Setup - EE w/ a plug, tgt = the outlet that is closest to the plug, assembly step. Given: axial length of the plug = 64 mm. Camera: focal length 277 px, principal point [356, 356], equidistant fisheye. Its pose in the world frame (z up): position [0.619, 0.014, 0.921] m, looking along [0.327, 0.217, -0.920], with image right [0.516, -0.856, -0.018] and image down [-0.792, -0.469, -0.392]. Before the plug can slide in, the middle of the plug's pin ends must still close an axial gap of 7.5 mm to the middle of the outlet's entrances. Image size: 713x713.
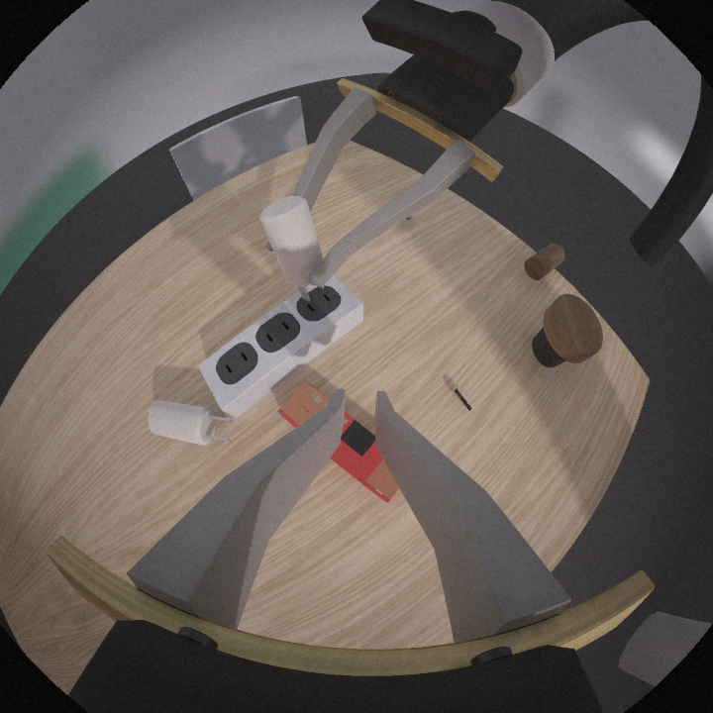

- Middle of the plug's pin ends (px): [313, 293]
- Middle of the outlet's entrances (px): [318, 302]
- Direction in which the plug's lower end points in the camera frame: [0.14, 0.52, 0.84]
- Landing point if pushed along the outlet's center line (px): [315, 299]
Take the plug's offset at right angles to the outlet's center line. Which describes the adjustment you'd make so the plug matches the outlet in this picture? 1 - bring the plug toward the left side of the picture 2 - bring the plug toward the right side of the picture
2
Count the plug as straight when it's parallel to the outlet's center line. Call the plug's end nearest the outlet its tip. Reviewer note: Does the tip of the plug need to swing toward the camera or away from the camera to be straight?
The tip needs to swing 10° away from the camera.
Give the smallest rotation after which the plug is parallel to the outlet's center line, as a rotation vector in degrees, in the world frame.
[10, -4, 0]
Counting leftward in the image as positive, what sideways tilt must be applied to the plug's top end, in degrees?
-4°
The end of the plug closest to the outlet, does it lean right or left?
It leans right.
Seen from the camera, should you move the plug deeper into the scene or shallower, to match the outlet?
Shallower
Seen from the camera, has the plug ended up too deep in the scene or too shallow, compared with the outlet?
Too deep
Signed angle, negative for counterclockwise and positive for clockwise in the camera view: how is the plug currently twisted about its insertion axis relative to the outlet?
-12°
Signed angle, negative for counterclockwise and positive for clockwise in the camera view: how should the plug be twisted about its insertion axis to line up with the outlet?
12°
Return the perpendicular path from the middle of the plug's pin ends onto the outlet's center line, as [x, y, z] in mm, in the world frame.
[-0.6, -3.3, 0.0]
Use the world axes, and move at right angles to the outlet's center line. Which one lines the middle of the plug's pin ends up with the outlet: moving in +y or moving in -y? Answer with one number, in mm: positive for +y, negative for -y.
-3.3
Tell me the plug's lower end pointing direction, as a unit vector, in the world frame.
[-0.06, -0.18, -0.98]
